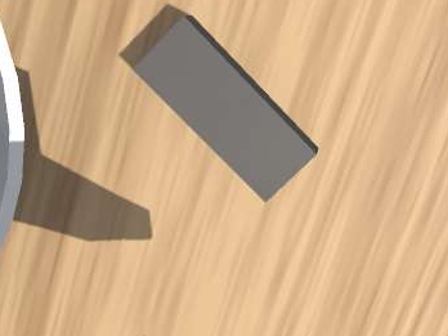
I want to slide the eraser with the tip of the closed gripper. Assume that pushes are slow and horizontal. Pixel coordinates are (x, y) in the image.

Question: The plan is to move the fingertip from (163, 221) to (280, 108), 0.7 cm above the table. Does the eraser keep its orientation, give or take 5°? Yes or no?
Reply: No
